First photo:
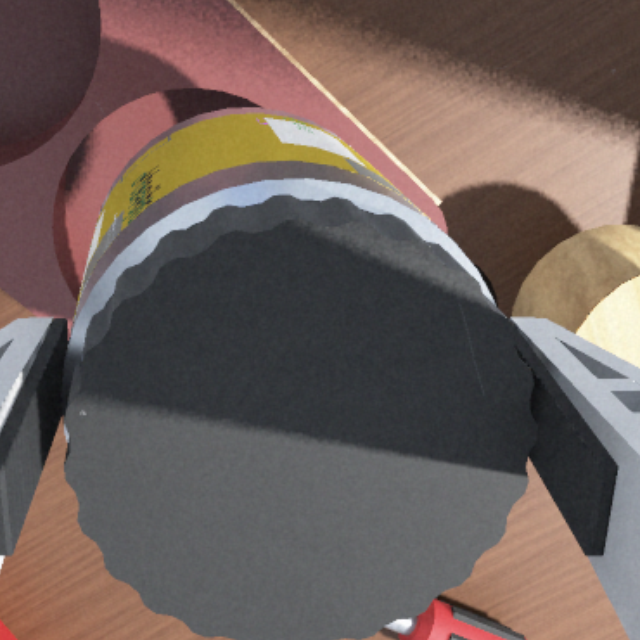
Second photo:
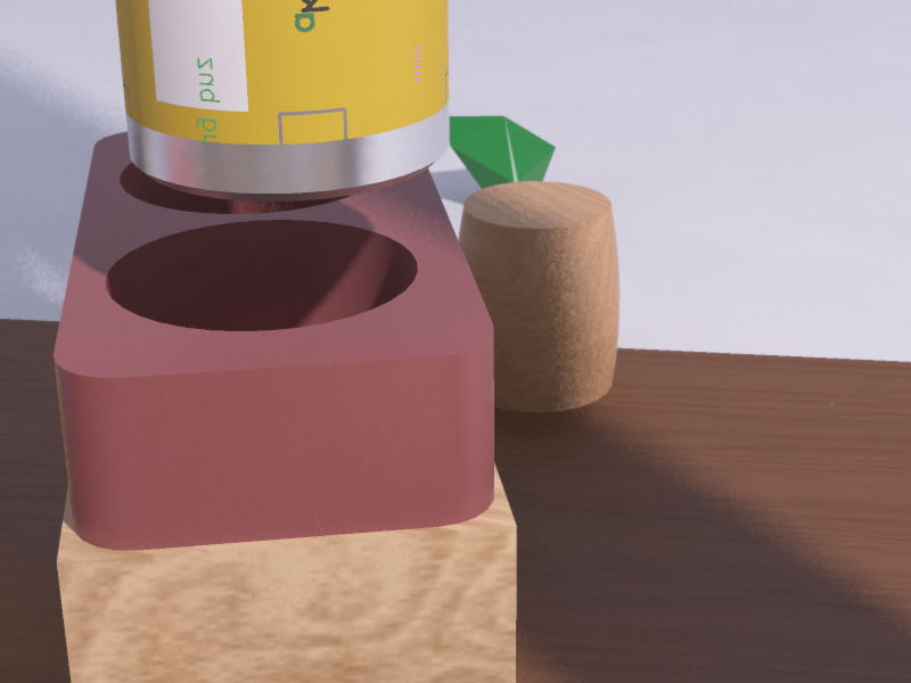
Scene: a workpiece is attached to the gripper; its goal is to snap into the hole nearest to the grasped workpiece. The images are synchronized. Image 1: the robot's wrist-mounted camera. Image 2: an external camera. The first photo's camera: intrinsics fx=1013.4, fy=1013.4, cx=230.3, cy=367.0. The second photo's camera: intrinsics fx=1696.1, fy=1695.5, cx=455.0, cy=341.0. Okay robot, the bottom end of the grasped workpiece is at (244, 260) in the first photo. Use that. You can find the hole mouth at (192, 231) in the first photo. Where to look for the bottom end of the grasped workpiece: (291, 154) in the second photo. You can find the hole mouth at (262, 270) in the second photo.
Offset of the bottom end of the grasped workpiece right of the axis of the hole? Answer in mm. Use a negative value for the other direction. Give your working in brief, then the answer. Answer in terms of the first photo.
Leading end at (244, 260), hole at (192, 231)
Gap along the axis ≈ 24.0 mm
Pushed straight in, it lands at (235, 229)
Its miss has a component of 42.5 px right
Scale that way ≈ 4.84 px/mm
Offset = 42.5 / 4.84 = 8.8 mm
Final answer: 8.8
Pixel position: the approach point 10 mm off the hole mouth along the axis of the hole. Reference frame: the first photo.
(194, 243)
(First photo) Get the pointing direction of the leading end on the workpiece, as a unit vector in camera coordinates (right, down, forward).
[-0.07, -0.37, 0.93]
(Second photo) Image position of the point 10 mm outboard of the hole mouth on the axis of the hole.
(259, 219)
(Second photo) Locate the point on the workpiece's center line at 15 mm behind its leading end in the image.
(286, 70)
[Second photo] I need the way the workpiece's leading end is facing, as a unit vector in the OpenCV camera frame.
[0.01, 0.92, 0.40]
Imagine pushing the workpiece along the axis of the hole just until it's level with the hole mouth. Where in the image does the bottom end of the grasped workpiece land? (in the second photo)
(297, 281)
